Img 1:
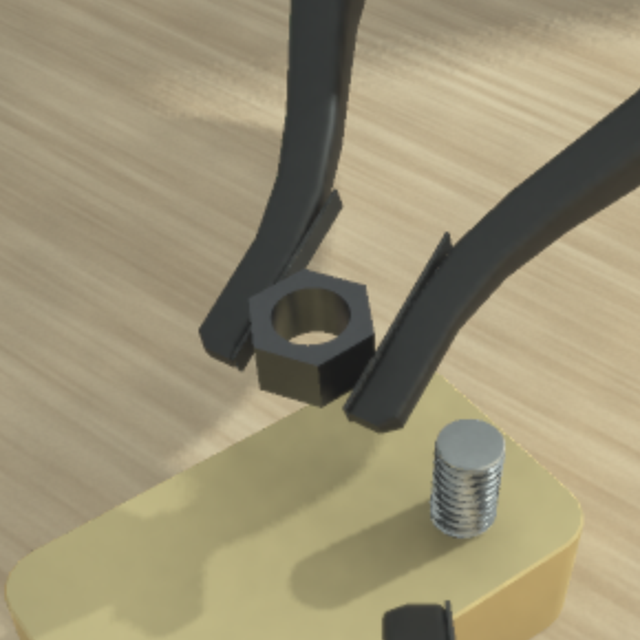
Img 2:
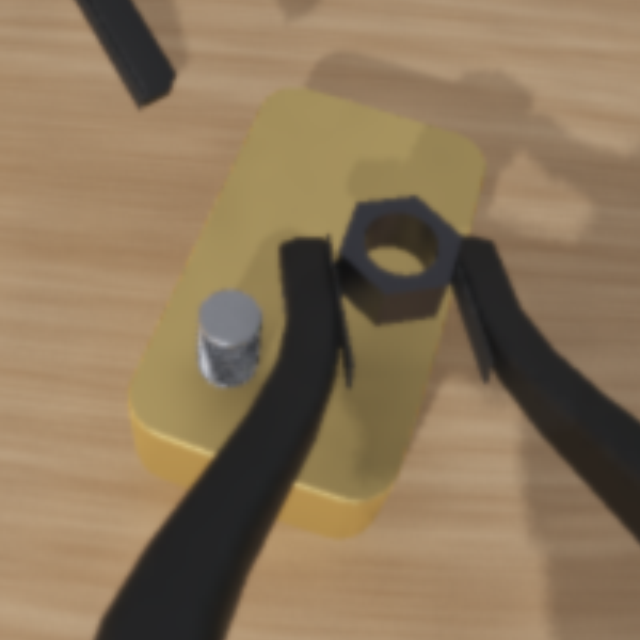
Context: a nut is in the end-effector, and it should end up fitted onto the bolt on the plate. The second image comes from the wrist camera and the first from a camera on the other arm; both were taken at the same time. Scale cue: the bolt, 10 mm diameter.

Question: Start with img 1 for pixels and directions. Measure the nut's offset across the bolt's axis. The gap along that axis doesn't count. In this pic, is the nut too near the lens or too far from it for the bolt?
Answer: Too far
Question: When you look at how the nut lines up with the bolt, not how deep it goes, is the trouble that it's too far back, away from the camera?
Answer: Yes
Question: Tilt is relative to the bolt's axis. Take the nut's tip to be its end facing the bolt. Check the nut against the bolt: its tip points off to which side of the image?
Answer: Right
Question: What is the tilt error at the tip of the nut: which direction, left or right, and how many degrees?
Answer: Right, 2.6°
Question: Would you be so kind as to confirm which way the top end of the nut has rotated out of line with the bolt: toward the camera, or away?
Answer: Toward
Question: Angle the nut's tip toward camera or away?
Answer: toward
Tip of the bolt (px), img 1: [470, 442]
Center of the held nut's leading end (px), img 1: [314, 359]
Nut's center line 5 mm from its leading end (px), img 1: [312, 334]
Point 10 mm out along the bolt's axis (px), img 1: [477, 391]
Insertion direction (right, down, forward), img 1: [0.01, 0.62, 0.79]
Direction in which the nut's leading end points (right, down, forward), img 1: [0.05, 0.59, 0.81]
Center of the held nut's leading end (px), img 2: [391, 277]
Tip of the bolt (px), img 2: [230, 316]
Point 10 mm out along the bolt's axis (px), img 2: [231, 282]
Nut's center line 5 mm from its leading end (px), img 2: [397, 257]
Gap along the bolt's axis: 6.1 mm
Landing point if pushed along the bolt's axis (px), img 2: [384, 297]
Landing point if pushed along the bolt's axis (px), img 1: [315, 390]
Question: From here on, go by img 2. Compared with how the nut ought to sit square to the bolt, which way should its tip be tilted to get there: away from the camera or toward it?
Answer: Away from the camera
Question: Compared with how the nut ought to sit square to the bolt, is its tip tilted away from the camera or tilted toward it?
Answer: Toward it
